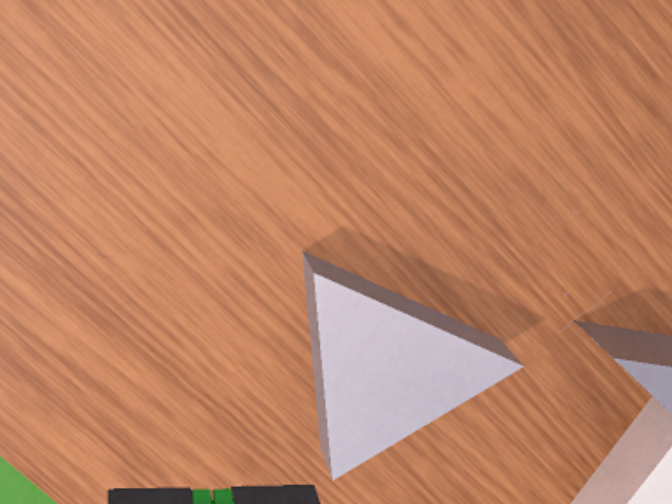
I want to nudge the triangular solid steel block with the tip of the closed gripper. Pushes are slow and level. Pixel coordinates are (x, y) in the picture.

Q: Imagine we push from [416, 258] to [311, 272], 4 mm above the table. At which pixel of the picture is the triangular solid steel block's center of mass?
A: [382, 362]

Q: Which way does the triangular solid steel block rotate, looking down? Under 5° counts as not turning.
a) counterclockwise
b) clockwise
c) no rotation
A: a
